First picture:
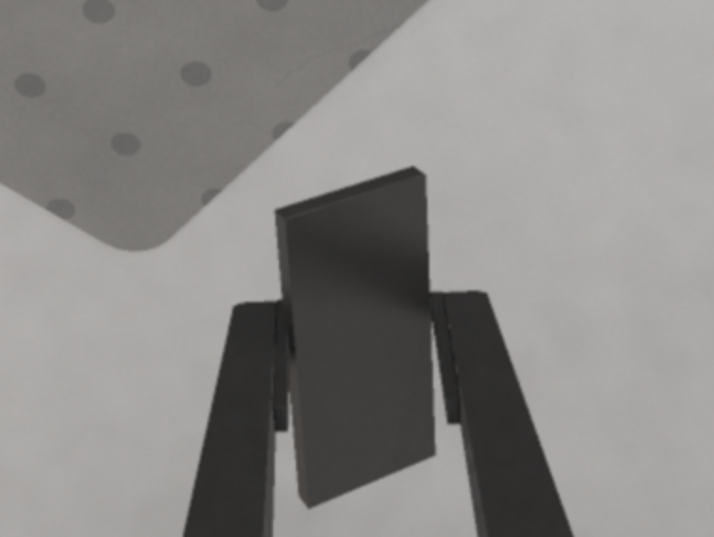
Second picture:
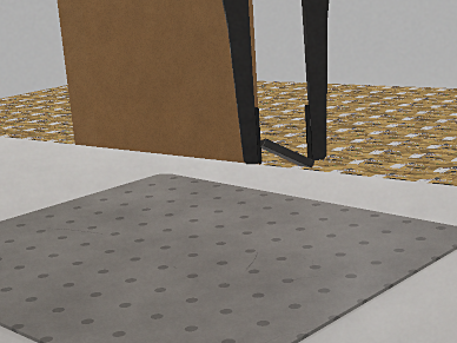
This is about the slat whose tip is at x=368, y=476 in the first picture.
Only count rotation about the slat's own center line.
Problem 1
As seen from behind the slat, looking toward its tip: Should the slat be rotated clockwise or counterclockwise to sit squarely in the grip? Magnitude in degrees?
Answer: clockwise, 28°
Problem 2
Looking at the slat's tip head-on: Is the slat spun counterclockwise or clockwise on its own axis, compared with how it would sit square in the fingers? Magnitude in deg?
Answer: clockwise, 28°
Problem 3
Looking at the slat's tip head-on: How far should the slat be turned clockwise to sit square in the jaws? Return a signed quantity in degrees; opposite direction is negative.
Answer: -28
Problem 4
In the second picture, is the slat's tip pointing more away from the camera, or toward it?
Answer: toward
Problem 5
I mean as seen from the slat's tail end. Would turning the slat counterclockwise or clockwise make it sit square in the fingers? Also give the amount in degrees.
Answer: clockwise, 28°
